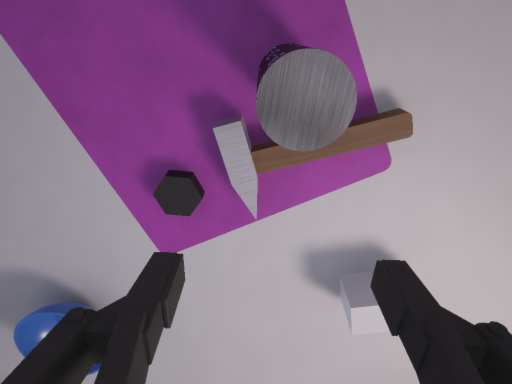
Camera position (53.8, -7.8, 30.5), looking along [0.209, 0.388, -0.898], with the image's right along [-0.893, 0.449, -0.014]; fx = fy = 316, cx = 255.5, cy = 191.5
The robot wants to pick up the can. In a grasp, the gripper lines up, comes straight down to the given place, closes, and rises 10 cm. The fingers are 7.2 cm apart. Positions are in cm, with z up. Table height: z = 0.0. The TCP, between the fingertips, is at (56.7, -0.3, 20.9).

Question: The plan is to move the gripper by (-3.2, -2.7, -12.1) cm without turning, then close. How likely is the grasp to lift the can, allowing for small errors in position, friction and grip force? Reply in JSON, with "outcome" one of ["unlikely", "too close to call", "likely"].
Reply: {"outcome": "likely"}

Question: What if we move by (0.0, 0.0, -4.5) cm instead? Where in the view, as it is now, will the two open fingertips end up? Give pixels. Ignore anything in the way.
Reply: (203, 208) and (344, 213)

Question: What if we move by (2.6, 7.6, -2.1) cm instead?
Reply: (227, 355) and (357, 359)

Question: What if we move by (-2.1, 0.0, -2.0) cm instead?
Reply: (237, 218) and (406, 223)

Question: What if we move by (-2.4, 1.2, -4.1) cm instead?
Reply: (256, 212) and (401, 217)

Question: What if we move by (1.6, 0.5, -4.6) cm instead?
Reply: (183, 227) and (319, 232)

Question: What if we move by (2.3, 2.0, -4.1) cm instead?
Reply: (185, 258) and (319, 263)

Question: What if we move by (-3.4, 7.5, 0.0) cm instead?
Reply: (337, 358) and (497, 364)
